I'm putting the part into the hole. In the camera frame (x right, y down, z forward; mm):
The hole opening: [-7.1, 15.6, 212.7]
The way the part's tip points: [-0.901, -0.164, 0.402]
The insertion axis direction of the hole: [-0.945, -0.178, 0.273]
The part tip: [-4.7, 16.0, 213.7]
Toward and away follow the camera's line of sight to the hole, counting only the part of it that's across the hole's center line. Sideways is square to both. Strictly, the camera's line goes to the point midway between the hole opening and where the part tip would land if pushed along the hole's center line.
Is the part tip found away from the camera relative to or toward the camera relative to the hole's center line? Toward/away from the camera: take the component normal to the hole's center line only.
away
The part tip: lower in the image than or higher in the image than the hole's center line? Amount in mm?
higher, 0.2 mm
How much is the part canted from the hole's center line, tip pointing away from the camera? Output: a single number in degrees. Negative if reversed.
8
